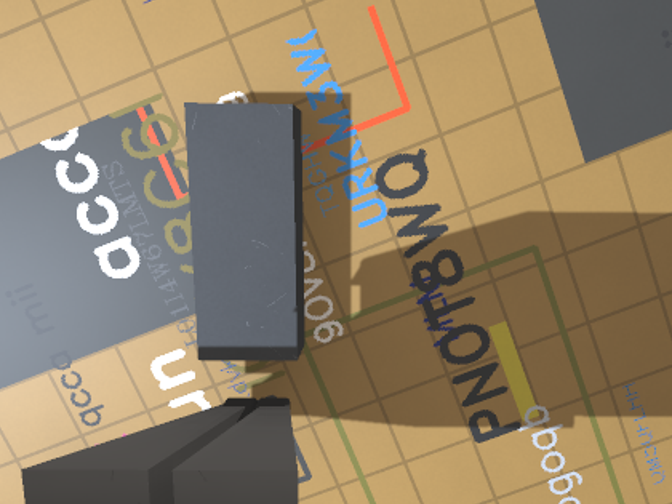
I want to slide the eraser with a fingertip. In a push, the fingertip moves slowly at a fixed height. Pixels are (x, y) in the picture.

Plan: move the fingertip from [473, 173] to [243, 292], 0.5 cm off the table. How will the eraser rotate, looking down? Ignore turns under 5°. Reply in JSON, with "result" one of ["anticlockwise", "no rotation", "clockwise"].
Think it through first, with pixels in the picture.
In the picture, it goes mostly left.
The center of mass is at [250, 234].
The push's line passes below the center of mass.
Pushing left, below the center of mass, turns it clockwise.
Answer: {"result": "clockwise"}
